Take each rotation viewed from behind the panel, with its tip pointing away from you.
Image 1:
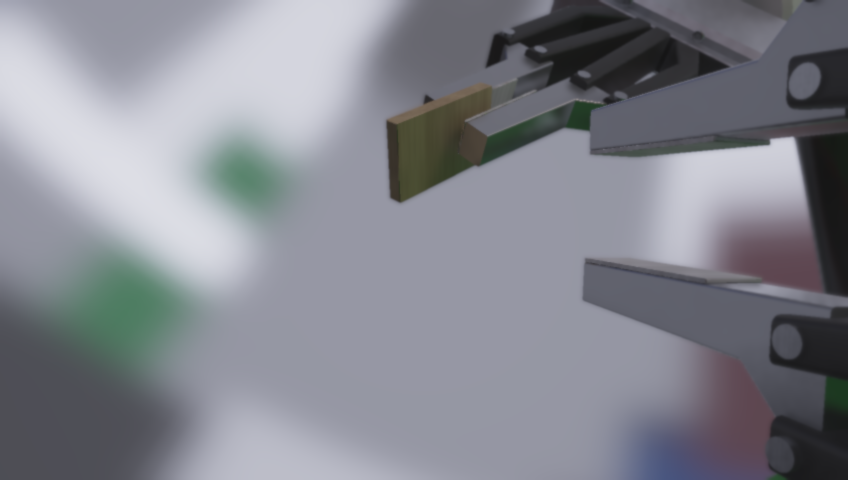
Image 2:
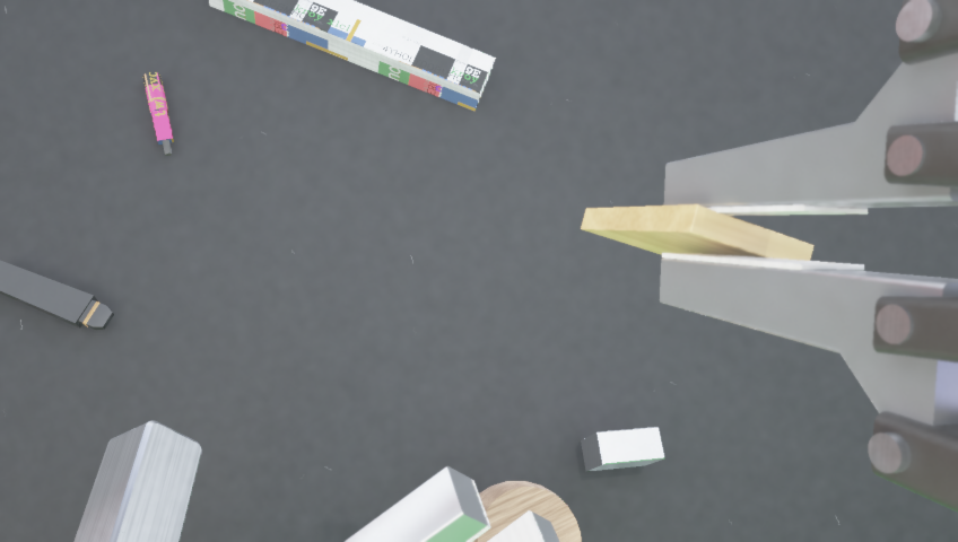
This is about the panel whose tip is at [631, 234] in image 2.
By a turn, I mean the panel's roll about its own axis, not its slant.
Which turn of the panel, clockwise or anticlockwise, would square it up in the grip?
Anticlockwise
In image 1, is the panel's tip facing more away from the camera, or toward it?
Toward
